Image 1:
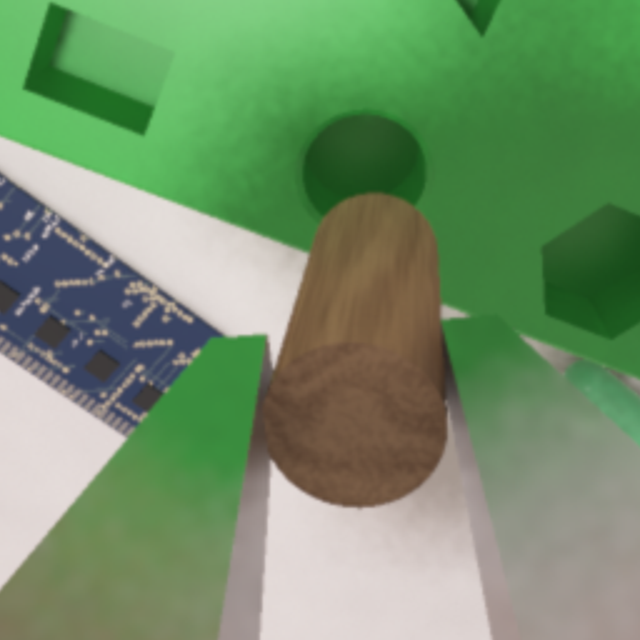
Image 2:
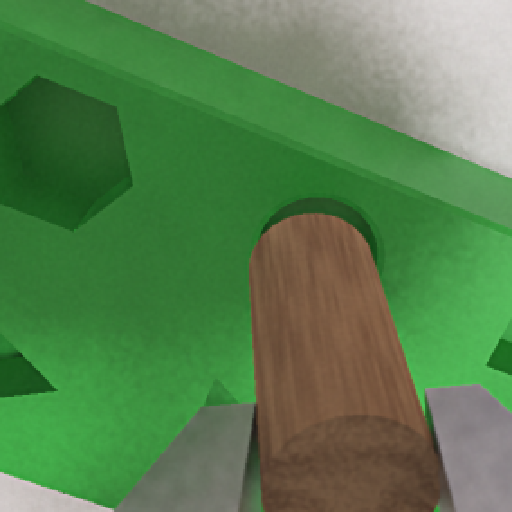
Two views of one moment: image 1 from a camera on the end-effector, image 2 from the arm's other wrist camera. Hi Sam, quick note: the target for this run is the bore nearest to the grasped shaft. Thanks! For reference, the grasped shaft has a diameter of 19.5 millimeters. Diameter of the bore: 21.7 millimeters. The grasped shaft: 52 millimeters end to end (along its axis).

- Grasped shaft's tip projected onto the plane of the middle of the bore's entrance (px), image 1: [370, 206]

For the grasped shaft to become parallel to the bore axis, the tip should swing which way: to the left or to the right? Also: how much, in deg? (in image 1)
Left, 5°
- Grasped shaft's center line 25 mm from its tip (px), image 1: [366, 319]
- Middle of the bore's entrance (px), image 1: [364, 176]
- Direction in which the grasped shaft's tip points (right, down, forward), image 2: [-0.09, -0.44, 0.89]

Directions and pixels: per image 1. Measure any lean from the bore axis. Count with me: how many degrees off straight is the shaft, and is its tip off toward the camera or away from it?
5 degrees, away from the camera.

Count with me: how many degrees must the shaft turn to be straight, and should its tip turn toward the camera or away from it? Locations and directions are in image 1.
5 degrees, toward the camera.
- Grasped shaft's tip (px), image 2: [311, 270]
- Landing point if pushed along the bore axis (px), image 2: [311, 227]

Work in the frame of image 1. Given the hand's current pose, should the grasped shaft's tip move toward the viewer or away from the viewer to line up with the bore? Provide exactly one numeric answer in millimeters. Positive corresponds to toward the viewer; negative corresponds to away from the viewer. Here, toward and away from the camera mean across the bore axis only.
5.7

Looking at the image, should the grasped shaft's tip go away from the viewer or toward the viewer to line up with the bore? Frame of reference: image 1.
Toward
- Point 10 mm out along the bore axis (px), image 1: [366, 197]
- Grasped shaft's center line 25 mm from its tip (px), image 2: [327, 355]
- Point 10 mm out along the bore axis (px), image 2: [317, 279]
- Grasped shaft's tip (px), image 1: [375, 253]
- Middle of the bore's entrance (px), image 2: [317, 257]

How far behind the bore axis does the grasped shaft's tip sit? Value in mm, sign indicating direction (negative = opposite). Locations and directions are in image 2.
-5.6
